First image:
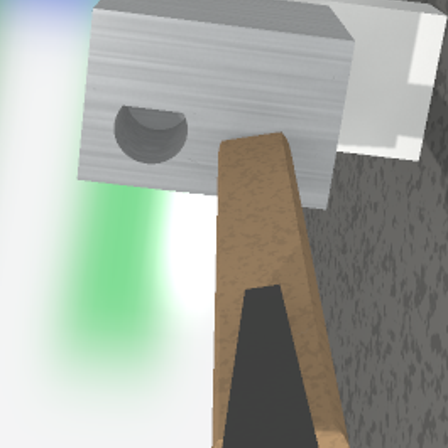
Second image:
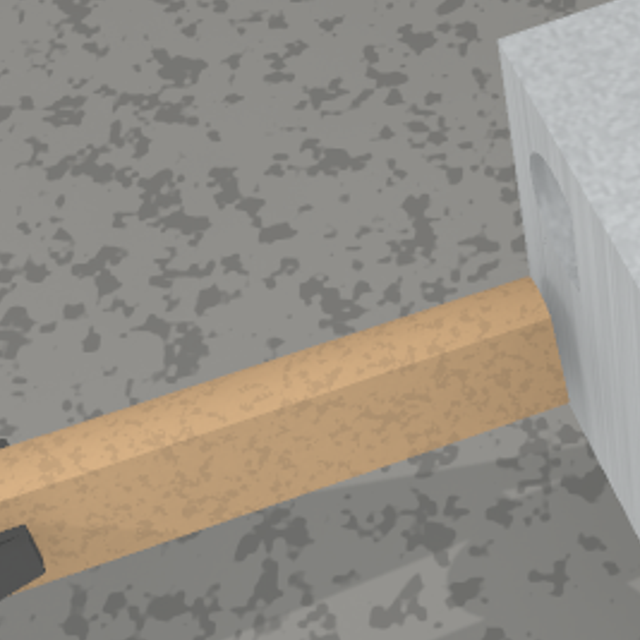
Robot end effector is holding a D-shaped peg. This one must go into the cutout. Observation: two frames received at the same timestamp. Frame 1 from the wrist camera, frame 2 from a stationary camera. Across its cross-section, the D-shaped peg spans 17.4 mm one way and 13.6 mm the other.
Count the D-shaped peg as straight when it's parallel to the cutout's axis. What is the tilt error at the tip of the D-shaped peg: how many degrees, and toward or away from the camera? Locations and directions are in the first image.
3° toward the camera
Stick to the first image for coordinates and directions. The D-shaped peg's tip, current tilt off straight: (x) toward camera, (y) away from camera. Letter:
x
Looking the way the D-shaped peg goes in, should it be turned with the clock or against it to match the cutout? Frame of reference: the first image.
With it
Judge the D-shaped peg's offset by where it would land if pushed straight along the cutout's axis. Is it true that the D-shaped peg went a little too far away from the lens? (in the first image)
Yes
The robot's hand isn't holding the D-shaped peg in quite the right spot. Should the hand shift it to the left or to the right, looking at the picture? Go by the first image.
It should shift it to the left.
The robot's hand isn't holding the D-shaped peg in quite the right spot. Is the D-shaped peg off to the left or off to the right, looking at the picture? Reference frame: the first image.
It's off to the right.
